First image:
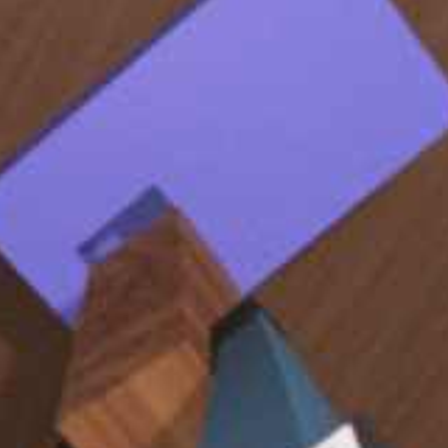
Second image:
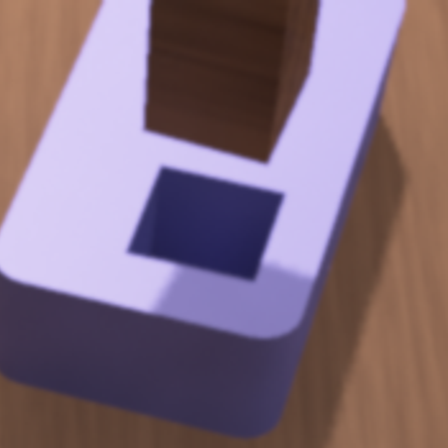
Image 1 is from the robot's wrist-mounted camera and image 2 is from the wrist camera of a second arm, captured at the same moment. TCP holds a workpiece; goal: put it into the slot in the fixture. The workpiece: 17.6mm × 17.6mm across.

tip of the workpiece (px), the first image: (165, 277)
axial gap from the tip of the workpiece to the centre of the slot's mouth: 19.3 mm
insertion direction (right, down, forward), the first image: [-0.10, -0.29, 0.95]

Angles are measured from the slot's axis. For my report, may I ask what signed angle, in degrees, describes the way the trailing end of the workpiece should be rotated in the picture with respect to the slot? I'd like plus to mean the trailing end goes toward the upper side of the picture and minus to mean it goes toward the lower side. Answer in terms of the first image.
+2°

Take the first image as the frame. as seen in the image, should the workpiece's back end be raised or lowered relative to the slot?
it should be raised.

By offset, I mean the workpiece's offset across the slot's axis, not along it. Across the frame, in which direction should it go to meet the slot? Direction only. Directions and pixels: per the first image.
left
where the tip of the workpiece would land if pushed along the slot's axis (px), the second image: (211, 212)
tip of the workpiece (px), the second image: (226, 103)
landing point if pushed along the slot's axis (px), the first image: (157, 249)

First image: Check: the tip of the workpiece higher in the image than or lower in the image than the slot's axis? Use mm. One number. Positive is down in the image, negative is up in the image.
-1.2

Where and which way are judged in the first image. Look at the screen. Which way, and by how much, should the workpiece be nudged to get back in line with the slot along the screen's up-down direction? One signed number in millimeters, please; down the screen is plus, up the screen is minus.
+1.2 mm
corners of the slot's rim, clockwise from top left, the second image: (160, 164), (286, 193), (254, 283), (125, 253)
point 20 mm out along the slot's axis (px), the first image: (155, 286)
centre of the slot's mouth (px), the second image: (206, 222)
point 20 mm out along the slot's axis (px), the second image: (222, 109)

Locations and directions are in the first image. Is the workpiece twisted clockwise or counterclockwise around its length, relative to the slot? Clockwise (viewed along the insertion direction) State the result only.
clockwise

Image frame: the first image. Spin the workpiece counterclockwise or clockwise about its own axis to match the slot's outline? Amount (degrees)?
5° counterclockwise
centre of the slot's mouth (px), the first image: (147, 256)

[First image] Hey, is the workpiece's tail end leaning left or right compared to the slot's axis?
left

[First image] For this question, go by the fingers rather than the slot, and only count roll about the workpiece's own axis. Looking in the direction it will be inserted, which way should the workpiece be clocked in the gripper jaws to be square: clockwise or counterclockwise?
Counterclockwise

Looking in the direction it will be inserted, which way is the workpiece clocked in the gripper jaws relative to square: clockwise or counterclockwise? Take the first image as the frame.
Clockwise
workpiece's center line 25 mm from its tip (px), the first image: (165, 331)

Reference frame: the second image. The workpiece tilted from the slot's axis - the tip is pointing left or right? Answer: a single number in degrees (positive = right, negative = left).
+2

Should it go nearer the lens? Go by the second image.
Yes

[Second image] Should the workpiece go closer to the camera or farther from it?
Closer
